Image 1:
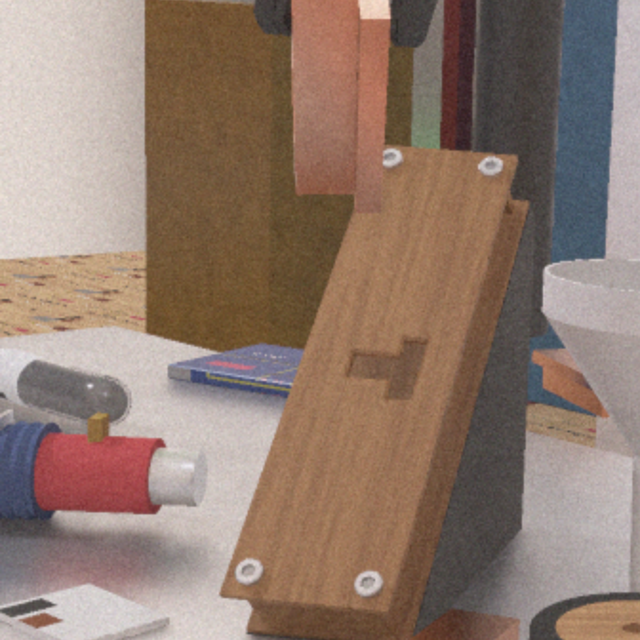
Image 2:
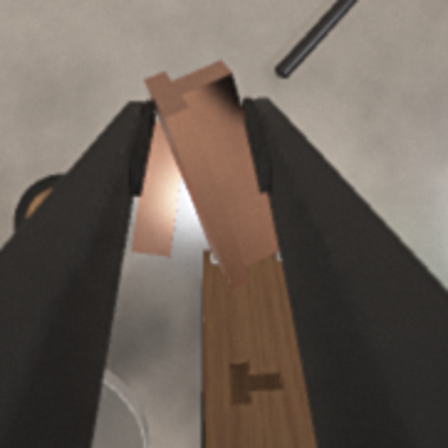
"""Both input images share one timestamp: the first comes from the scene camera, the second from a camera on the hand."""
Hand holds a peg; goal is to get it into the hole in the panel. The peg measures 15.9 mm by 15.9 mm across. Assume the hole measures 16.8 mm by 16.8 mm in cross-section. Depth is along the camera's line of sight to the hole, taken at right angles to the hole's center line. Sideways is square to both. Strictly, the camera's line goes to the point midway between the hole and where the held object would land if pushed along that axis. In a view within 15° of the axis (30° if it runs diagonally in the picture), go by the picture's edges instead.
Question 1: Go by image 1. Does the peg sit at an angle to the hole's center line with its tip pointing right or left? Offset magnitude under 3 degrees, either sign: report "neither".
Left
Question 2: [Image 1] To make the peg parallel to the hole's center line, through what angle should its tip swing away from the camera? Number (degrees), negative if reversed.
-7
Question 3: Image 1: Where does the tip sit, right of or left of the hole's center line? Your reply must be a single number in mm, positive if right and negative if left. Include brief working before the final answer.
Tip at (336, 182), hole at (383, 366)
Gap along the axis ≈ 69.6 mm
Pushed straight in, it lands at (412, 369)
Its miss has a component of 25.0 px right
Scale that way ≈ 4.28 px/mm
Offset = 25.0 / 4.28 = 5.8 mm
Answer: 5.8
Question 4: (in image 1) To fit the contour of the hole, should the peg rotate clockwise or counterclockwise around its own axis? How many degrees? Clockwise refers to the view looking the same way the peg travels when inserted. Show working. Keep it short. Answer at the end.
Across its tip, its midline runs from (295, 182) to (377, 181)
Matched to the hole, that would run from (296, 172) to (376, 191)
So it's rolled about 19° counterclockwise
Answer: Clockwise, 19 degrees
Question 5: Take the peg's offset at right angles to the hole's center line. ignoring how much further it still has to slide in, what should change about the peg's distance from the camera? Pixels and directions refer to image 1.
make it farther
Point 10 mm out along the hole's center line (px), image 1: (373, 343)
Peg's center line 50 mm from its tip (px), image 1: (338, 7)
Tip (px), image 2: (249, 255)
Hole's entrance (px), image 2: (256, 381)
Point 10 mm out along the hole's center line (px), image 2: (258, 367)
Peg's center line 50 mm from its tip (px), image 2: (198, 104)
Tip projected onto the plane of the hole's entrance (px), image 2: (235, 381)
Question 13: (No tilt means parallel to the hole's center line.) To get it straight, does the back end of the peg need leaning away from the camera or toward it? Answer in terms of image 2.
Away from the camera
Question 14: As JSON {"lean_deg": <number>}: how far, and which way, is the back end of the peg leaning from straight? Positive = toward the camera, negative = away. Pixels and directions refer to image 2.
{"lean_deg": 4}
